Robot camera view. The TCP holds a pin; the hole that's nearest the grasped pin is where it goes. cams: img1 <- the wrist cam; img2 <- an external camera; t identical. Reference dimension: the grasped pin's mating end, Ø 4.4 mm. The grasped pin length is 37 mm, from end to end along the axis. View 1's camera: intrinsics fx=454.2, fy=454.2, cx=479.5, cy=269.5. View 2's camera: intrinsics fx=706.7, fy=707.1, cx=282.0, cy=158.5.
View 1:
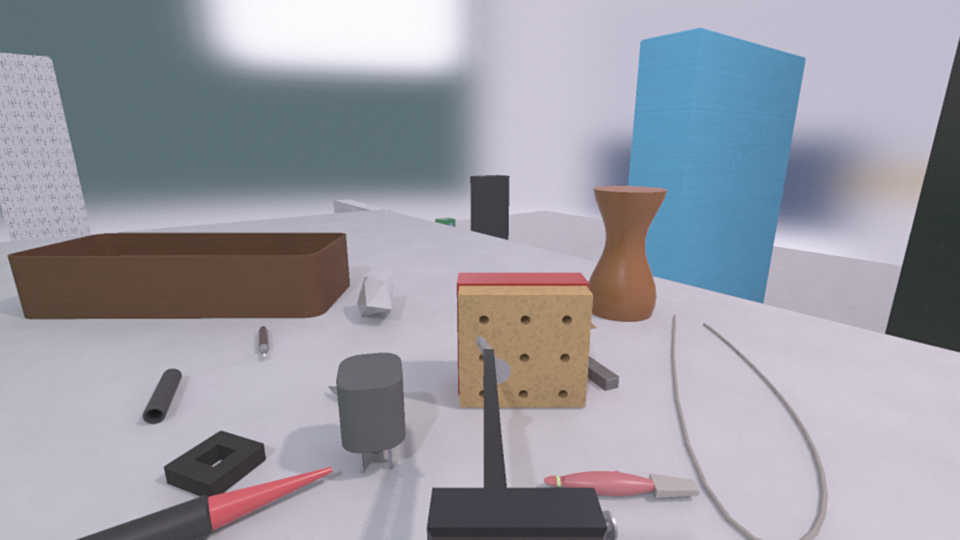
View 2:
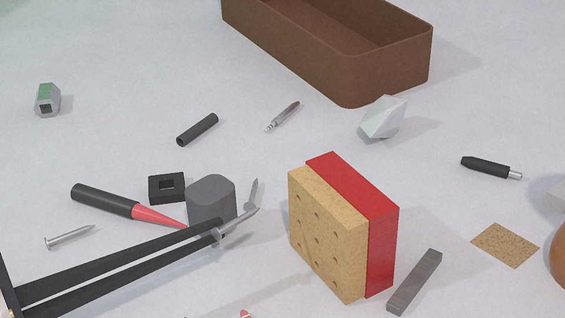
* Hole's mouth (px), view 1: (483, 320)
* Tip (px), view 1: (478, 336)
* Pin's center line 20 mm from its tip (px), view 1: (488, 354)
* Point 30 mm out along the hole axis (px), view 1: (484, 344)
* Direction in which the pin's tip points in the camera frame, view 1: [-0.21, -0.23, 0.95]
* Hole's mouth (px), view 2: (298, 198)
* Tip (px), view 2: (260, 207)
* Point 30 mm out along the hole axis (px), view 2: (258, 214)
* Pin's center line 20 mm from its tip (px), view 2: (236, 221)
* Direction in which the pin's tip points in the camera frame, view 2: [0.73, -0.40, 0.56]
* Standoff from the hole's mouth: 27.3 mm
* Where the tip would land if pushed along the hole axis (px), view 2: (296, 192)
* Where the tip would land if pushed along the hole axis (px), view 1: (478, 314)

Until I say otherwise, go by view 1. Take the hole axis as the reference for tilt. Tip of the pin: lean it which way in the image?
Right

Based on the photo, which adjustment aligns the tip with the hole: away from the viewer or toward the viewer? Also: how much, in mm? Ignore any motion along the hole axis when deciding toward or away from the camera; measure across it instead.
2.8 mm away

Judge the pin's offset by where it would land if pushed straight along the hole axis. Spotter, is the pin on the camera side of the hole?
Yes
